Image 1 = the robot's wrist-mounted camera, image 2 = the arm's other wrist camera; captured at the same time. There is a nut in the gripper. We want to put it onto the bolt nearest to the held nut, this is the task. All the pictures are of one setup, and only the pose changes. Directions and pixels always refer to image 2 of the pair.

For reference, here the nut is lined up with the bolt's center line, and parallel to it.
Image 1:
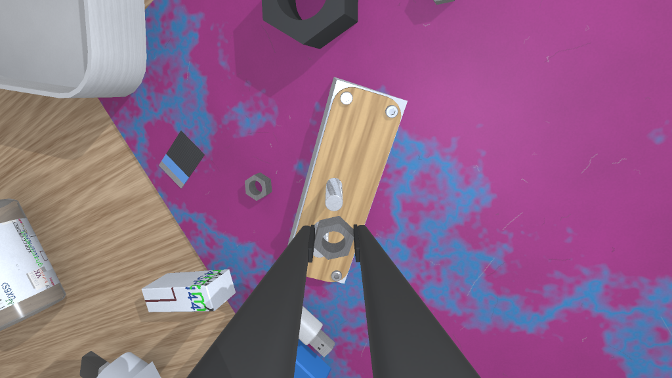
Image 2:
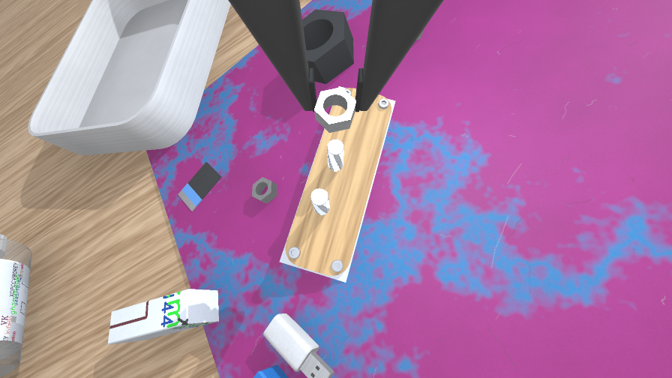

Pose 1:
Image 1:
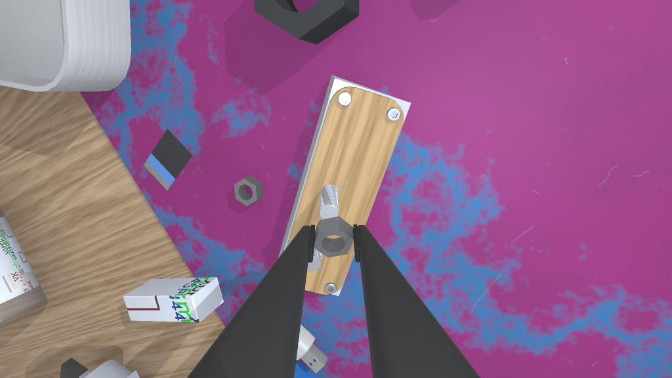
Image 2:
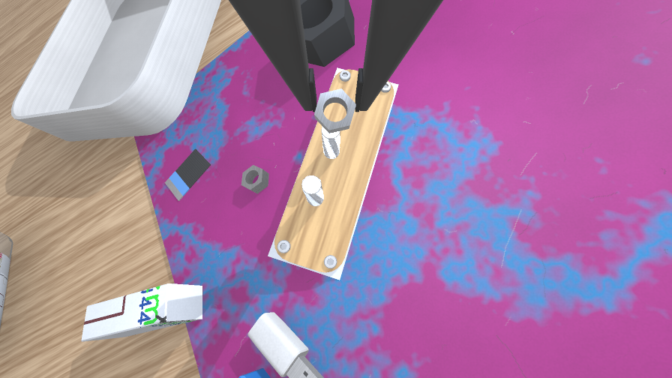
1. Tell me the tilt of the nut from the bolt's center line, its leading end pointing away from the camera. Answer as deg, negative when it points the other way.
15.9
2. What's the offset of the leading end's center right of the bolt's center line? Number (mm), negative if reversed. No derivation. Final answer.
1.8
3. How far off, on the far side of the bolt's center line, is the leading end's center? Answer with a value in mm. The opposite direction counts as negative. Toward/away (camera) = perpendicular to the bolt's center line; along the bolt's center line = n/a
-0.5
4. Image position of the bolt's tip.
(330, 130)
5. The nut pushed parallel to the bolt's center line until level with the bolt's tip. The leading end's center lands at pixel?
(335, 131)
